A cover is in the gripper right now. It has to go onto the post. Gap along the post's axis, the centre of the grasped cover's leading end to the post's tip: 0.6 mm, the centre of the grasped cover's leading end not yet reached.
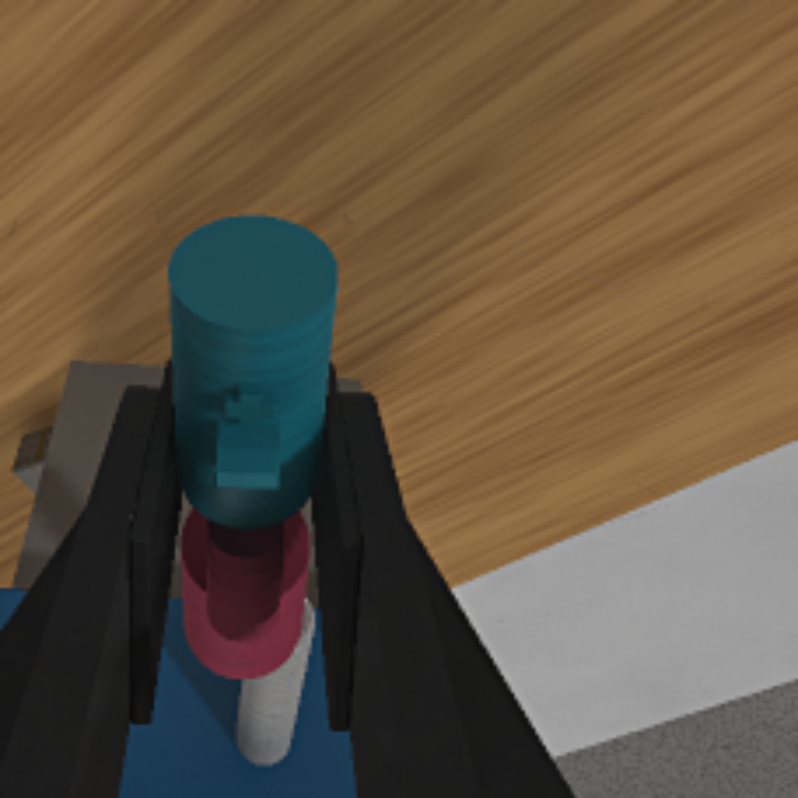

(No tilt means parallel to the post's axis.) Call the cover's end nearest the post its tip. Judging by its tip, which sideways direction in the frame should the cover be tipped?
Left
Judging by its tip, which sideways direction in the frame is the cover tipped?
Right
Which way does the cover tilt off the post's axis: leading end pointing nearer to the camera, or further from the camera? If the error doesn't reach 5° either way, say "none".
none
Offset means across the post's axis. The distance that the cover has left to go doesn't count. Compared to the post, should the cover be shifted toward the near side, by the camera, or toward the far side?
Toward the far side, 1.9 mm.
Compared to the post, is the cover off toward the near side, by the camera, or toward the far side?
Toward the near side, 1.9 mm.
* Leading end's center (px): (243, 617)
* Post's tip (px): (283, 615)
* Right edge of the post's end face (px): (310, 620)
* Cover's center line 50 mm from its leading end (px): (249, 405)
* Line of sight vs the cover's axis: 28°
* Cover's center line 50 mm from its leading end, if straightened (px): (269, 400)
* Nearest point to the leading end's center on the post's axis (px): (283, 613)
